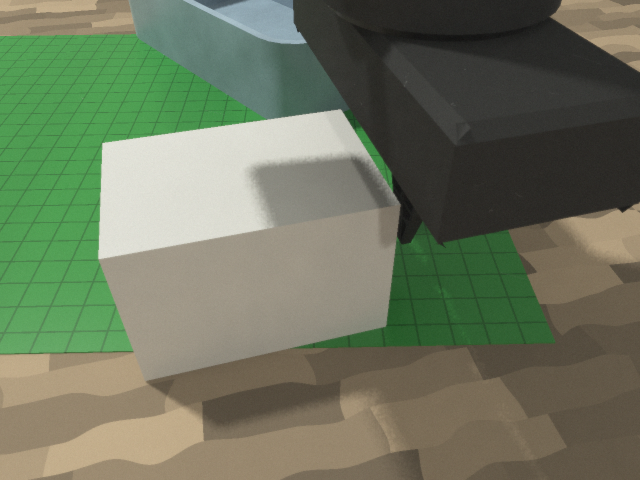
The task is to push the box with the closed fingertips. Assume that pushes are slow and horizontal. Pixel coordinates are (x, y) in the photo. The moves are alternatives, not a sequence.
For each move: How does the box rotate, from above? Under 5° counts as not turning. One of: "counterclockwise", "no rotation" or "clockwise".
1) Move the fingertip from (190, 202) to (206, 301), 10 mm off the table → counterclockwise
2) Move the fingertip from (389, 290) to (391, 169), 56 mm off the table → counterclockwise
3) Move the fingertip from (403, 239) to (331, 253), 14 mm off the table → no rotation
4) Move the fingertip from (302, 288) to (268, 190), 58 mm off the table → counterclockwise
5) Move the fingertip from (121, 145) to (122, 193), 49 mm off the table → counterclockwise
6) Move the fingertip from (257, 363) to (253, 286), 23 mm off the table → no rotation
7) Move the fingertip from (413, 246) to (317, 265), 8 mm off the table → no rotation
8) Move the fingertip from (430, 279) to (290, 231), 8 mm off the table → counterclockwise
